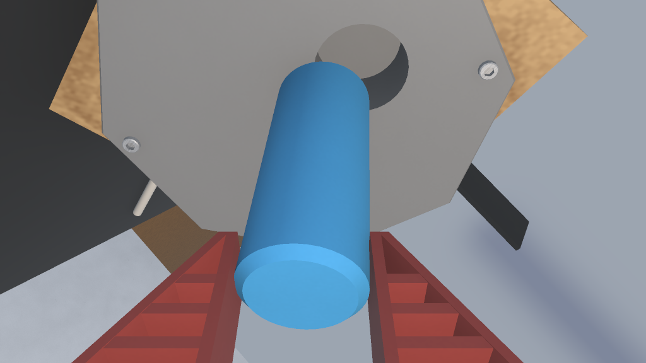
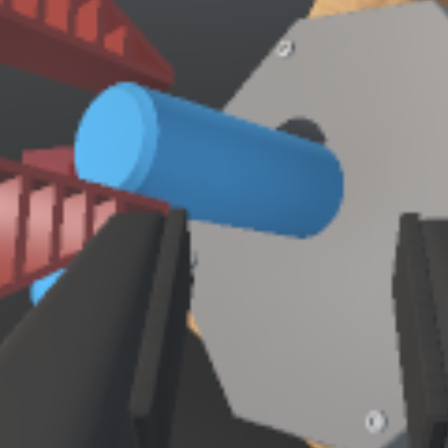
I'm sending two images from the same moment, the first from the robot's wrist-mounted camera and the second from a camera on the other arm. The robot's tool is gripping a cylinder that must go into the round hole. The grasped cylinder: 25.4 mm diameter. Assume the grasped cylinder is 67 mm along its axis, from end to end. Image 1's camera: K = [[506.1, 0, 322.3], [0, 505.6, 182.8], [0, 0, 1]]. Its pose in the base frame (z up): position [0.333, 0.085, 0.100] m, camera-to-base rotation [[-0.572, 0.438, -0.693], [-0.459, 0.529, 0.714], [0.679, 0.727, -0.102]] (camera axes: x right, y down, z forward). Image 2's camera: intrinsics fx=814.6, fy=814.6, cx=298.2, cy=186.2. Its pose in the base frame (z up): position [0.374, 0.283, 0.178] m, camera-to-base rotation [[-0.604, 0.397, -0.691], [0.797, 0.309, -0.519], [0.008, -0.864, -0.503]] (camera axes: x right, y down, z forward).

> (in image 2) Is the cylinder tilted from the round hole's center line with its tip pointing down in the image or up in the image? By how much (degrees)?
up, 1°
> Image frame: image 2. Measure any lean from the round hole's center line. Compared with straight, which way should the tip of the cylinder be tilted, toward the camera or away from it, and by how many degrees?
Toward the camera, 4°
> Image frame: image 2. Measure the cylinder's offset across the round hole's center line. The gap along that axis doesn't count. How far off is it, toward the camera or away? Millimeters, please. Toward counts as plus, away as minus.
+11.4 mm
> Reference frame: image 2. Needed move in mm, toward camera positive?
-11.4 mm
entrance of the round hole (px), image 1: (361, 70)
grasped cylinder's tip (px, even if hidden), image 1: (323, 98)
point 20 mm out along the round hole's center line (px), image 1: (364, 107)
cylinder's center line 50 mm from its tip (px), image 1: (308, 229)
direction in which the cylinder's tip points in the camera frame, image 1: [0.07, -0.67, 0.74]
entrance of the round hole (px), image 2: (292, 163)
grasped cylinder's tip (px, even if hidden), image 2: (309, 191)
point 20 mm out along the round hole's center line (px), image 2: (240, 146)
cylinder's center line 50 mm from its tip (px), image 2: (169, 156)
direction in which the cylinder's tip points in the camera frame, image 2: [0.62, 0.16, 0.77]
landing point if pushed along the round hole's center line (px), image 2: (314, 192)
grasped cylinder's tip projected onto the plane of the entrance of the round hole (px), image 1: (324, 95)
